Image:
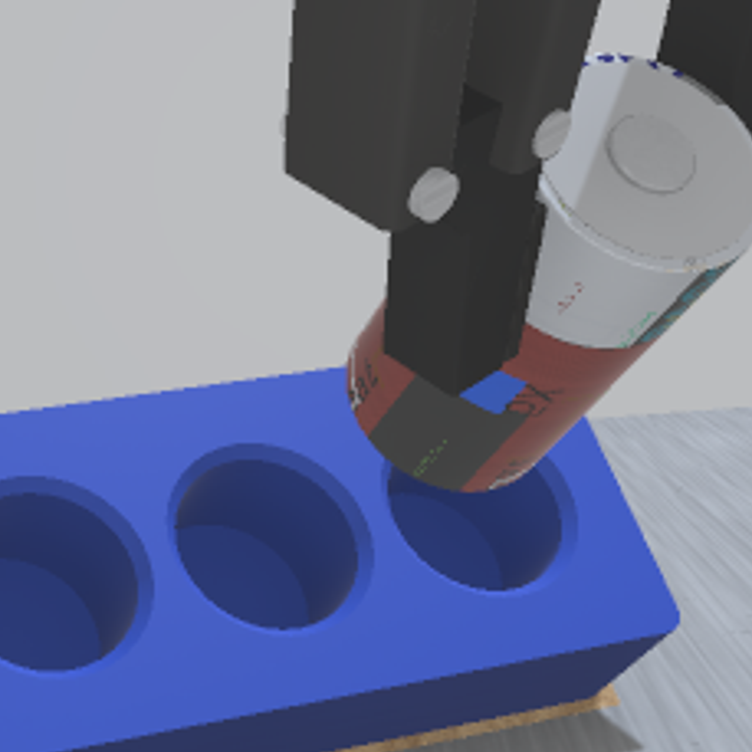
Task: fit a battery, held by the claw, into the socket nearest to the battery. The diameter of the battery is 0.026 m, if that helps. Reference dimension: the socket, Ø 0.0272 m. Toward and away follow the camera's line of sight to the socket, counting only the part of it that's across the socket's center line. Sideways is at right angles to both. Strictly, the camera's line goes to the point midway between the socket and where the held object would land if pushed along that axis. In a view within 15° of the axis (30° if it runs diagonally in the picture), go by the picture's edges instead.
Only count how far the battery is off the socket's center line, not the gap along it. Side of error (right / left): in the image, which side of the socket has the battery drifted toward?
Right
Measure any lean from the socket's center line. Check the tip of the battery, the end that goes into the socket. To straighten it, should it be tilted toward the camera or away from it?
Toward the camera
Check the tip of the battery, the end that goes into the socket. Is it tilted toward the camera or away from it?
Away from it
